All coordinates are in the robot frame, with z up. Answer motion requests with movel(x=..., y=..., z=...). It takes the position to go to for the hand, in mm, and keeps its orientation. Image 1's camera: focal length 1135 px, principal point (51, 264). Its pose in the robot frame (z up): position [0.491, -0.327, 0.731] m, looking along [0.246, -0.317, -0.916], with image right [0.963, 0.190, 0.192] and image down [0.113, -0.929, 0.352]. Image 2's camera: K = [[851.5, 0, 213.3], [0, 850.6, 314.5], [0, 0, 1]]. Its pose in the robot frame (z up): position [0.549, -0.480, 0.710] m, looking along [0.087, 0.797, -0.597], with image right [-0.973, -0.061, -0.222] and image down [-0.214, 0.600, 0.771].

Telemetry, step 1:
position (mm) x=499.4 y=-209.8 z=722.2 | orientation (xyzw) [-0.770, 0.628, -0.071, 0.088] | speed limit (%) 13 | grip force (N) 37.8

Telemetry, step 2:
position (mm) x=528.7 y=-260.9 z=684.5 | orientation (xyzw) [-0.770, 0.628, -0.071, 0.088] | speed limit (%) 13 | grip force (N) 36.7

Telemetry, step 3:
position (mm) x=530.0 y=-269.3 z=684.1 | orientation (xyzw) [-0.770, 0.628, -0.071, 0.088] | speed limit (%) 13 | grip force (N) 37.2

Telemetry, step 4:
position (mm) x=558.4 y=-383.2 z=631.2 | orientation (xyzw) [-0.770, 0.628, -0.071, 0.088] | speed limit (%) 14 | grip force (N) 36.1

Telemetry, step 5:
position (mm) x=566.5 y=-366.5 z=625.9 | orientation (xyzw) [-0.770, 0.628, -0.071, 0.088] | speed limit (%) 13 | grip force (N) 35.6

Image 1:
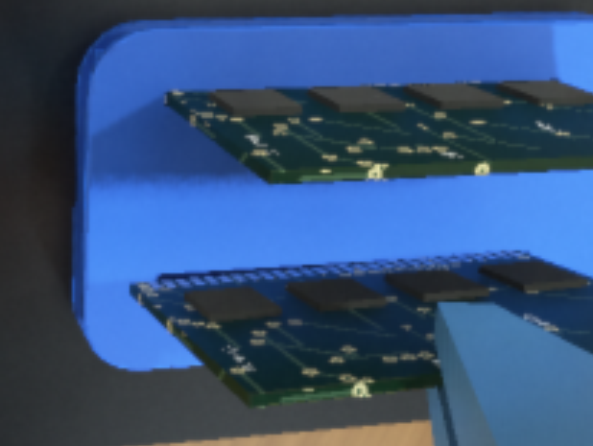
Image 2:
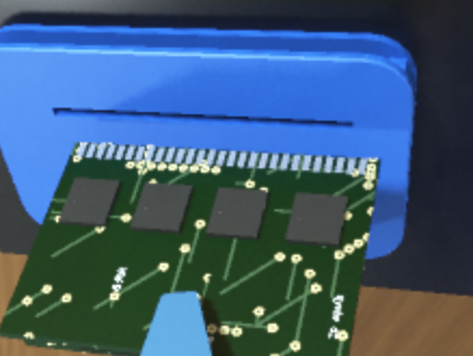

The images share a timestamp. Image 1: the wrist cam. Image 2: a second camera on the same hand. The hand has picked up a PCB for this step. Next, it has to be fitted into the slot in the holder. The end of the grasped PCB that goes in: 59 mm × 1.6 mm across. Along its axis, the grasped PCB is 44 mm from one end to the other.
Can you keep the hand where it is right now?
movel(x=566.5, y=-366.5, z=625.9)
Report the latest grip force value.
35.6 N
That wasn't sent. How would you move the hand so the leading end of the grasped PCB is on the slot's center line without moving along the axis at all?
movel(x=572.9, y=-367.8, z=625.9)
